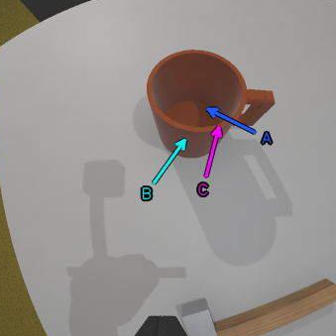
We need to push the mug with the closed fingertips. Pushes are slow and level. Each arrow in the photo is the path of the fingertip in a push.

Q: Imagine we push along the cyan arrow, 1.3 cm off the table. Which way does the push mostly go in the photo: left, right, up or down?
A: up

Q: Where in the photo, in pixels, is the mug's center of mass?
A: (200, 113)

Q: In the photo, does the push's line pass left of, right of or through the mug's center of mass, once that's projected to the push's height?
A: Through it

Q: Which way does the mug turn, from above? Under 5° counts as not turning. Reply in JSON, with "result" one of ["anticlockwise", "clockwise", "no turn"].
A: {"result": "no turn"}
